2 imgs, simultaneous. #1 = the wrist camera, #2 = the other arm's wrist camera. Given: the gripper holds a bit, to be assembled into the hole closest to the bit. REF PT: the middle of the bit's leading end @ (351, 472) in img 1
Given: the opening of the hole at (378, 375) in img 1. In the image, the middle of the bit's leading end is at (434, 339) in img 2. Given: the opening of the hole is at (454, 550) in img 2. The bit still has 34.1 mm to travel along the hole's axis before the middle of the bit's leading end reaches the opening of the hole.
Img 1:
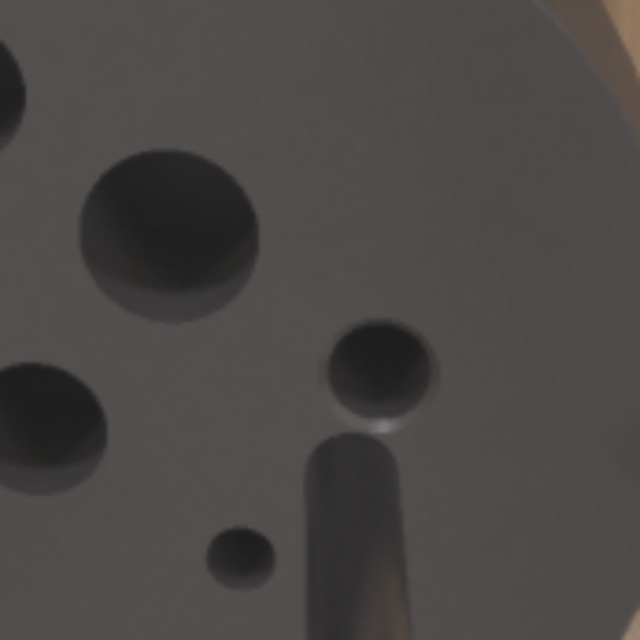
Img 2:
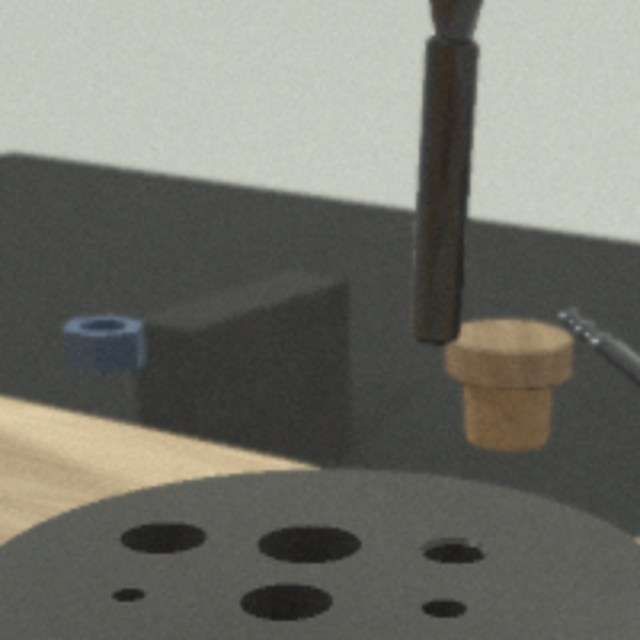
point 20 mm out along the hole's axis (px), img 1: (372, 459)
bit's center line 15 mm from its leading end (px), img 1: (355, 550)
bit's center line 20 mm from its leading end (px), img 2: (442, 209)
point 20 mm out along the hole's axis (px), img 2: (456, 433)
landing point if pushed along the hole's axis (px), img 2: (432, 542)
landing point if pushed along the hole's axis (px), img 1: (364, 327)
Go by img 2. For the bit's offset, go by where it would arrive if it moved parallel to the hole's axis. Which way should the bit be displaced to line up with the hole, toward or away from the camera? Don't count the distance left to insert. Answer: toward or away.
toward
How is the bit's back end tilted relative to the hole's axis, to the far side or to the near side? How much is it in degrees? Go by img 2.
far side, 1.1 deg
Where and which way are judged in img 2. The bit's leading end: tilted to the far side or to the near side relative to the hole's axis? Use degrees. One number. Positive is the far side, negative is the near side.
-1.1
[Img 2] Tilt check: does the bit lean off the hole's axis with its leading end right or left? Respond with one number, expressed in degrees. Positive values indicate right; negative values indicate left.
-3.1
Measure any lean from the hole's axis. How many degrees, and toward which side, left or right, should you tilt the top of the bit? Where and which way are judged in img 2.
3.1 degrees, left
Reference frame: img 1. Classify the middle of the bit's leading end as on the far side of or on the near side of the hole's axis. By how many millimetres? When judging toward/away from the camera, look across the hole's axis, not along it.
near side, 4.8 mm
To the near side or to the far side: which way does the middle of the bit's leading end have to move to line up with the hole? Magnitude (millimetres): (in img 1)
far side, 4.8 mm
